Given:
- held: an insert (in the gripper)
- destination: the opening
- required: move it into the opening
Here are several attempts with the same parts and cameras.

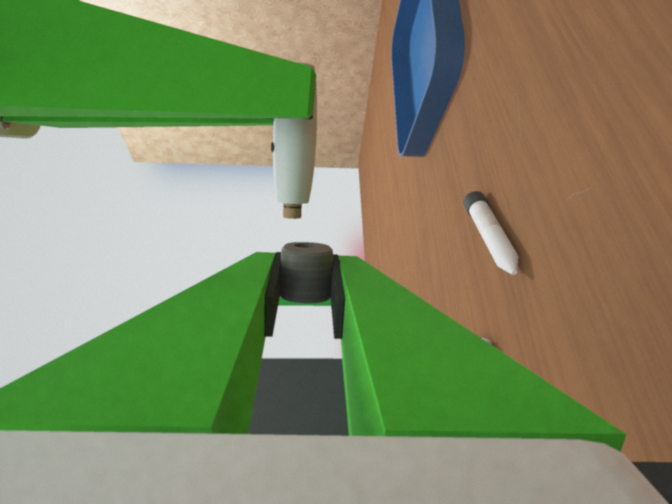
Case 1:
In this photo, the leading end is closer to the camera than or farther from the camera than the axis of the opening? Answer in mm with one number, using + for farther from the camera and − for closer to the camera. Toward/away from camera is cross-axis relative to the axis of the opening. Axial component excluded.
-1.3

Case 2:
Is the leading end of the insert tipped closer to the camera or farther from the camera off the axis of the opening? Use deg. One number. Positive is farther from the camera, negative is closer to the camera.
0
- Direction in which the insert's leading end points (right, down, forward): [-0.06, 0.98, 0.21]

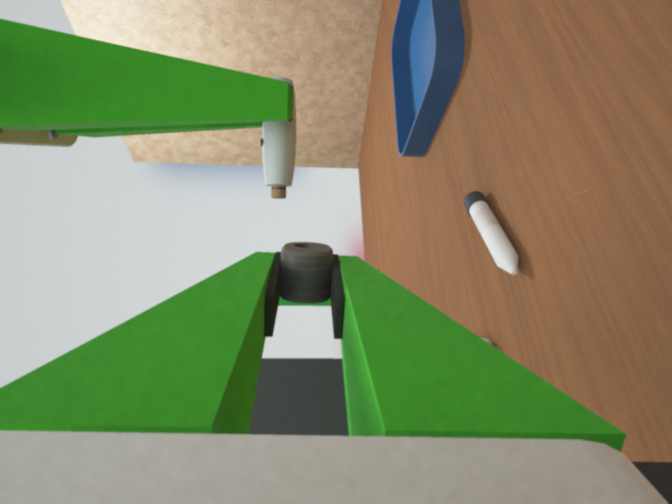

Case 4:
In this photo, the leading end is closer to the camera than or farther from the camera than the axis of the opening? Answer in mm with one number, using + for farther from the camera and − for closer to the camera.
33.5

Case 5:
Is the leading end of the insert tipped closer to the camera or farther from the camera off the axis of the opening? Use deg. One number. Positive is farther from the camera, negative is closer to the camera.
-10
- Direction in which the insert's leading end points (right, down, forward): [-0.02, 1.00, 0.03]

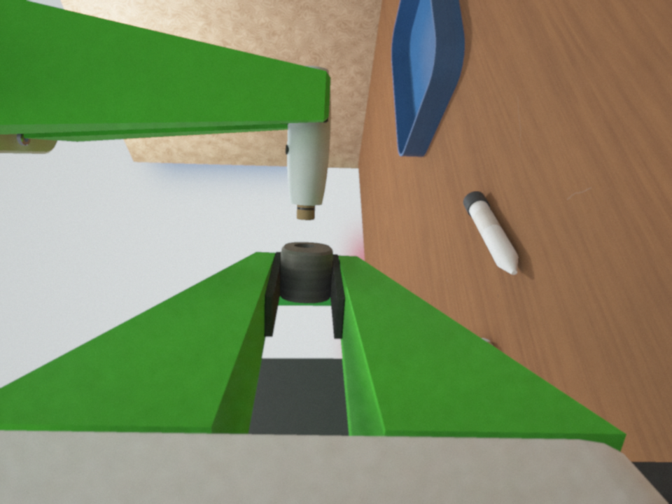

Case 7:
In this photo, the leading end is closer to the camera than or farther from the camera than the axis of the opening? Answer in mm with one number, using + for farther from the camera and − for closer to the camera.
0.0

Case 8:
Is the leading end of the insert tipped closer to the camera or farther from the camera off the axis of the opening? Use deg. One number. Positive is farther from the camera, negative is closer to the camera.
0
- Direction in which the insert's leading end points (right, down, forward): [-0.06, 0.98, 0.21]

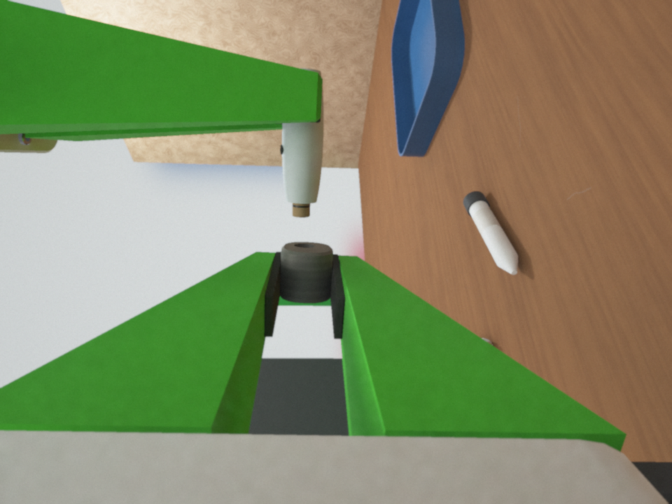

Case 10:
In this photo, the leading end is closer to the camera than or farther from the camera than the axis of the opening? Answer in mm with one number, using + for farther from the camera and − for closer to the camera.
5.7

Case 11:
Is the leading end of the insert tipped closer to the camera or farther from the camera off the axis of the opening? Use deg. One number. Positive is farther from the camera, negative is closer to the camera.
3
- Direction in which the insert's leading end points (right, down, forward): [-0.04, 0.97, 0.25]

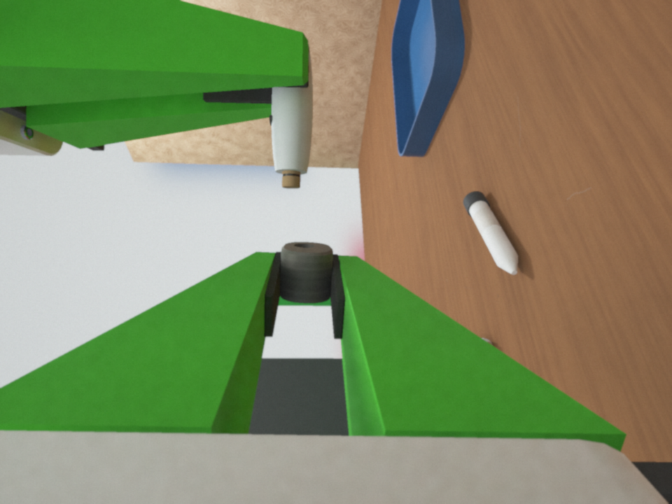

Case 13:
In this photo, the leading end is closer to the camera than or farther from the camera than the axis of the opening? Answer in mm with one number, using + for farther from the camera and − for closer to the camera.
2.1

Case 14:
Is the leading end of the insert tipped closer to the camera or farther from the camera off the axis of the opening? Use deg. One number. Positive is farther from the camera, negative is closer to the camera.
-12
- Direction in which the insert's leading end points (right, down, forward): [-0.02, 1.00, 0.00]

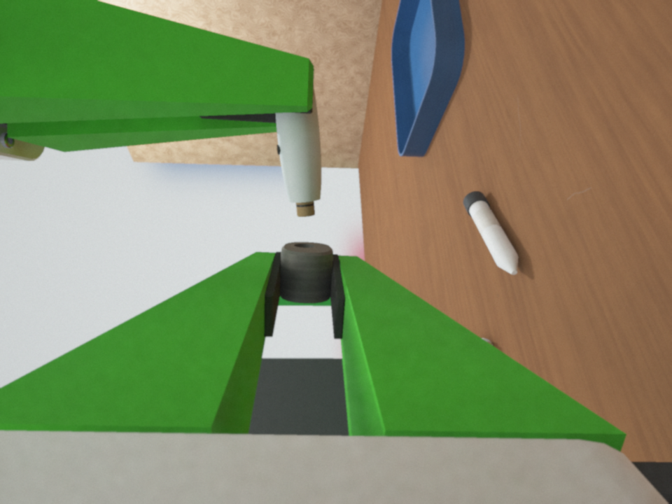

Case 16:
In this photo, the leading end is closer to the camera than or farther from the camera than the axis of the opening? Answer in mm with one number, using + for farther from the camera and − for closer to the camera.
1.8

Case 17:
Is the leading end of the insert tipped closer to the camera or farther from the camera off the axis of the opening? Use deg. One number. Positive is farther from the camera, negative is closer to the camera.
1
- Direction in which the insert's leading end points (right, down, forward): [0.08, 0.97, 0.24]

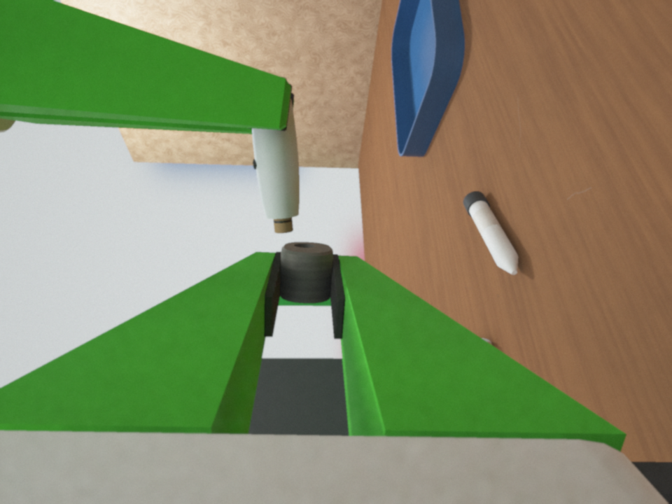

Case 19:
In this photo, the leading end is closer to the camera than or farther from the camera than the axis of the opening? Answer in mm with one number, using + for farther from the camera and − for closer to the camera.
-2.8

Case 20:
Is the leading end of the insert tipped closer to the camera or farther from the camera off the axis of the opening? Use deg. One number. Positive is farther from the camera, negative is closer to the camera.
1
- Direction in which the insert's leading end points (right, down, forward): [0.07, 0.97, 0.23]

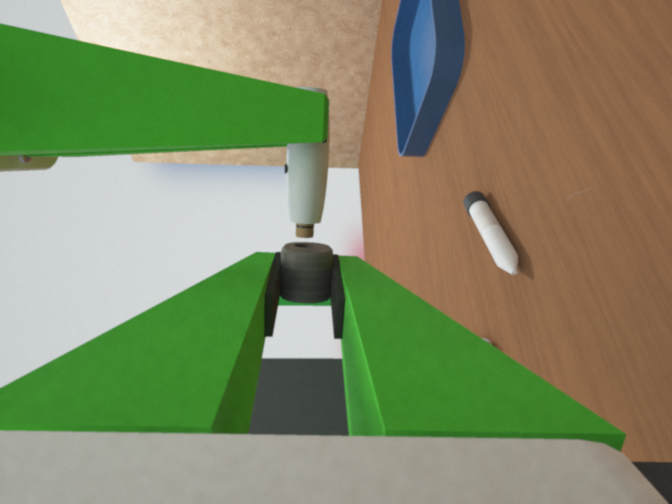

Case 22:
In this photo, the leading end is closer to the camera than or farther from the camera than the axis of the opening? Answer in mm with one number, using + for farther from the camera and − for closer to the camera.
0.1

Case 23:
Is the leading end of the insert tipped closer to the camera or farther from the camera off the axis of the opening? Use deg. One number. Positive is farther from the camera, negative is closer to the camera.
0
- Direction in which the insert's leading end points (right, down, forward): [-0.06, 0.98, 0.21]
